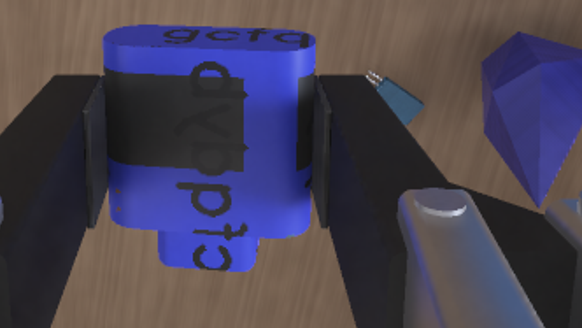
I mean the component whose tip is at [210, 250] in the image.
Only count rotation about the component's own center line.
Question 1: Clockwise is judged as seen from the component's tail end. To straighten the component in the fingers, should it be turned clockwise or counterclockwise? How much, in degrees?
Counterclockwise, 7.8°
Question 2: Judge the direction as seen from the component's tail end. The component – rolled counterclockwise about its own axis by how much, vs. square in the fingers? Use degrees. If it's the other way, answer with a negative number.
-7.8
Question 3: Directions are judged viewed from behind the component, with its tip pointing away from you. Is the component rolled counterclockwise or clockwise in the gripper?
Clockwise
